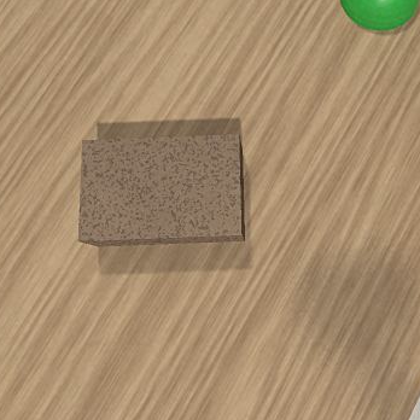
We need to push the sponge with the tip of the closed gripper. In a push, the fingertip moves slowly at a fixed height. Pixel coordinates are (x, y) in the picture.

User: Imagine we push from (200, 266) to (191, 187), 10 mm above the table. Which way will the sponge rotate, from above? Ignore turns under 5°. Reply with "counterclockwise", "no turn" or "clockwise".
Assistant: counterclockwise

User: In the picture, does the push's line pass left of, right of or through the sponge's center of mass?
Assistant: Right of it

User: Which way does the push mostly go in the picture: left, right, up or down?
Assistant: up
